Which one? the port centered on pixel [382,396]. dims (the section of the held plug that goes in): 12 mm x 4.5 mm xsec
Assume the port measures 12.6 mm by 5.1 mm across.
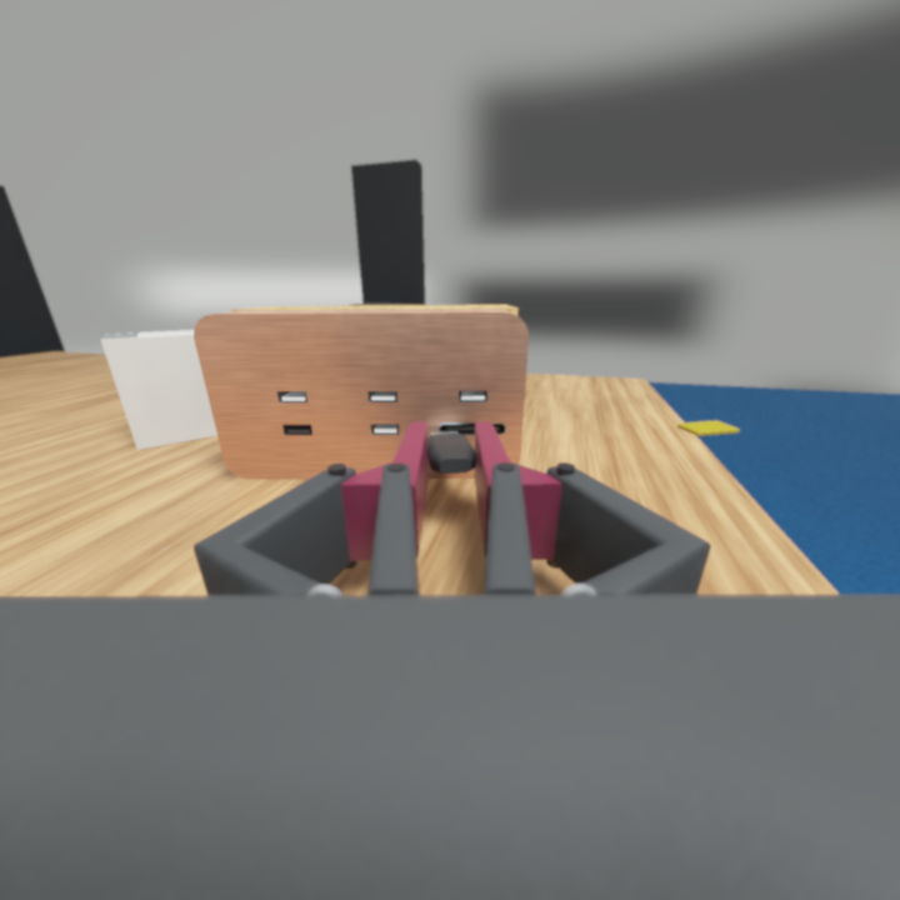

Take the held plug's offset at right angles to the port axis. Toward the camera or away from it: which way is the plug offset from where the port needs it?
Away
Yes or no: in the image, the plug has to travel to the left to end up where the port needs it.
Yes
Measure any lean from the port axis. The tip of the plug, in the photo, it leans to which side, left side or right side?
left
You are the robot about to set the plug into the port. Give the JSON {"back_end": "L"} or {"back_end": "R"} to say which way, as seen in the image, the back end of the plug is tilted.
{"back_end": "R"}
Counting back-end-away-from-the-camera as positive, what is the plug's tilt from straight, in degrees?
-7.9 degrees
